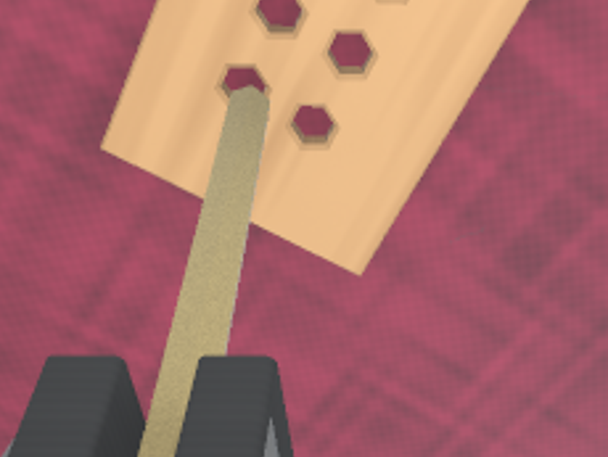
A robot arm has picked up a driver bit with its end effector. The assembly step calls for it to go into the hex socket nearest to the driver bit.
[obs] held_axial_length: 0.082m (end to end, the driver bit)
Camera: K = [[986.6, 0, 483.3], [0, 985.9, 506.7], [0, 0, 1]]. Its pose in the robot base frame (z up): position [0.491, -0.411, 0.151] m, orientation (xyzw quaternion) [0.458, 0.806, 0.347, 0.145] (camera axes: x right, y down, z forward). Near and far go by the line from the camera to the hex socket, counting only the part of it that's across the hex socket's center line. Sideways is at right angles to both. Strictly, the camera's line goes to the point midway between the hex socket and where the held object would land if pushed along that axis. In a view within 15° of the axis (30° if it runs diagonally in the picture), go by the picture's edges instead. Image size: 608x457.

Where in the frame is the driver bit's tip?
(250, 105)
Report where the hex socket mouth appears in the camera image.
(243, 89)
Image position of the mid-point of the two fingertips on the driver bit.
(183, 429)
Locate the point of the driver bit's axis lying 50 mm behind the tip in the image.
(208, 296)
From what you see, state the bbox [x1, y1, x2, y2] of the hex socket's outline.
[221, 68, 265, 108]
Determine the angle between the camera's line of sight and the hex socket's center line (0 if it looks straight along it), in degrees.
22 deg
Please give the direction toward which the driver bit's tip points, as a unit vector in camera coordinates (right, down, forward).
[-0.08, -0.69, 0.72]
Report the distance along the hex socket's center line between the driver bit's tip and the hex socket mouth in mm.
3.4 mm
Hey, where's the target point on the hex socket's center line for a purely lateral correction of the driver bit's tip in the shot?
(241, 98)
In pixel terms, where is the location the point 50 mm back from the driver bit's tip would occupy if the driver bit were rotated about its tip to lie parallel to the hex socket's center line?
(208, 296)
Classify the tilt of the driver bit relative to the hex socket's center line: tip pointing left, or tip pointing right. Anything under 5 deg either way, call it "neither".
neither
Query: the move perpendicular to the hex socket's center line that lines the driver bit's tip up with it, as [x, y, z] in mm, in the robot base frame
[-0.2, -1.5, 0.0]
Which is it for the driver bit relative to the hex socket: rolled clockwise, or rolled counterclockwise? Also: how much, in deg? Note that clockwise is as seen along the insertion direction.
Counterclockwise, 17 deg
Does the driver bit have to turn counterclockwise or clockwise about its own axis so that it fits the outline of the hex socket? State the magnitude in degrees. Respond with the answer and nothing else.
Clockwise, 17 deg
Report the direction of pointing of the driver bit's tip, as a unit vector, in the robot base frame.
[0.00, 0.00, -1.00]
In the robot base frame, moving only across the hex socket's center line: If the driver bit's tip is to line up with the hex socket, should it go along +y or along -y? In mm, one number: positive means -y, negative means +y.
1.5
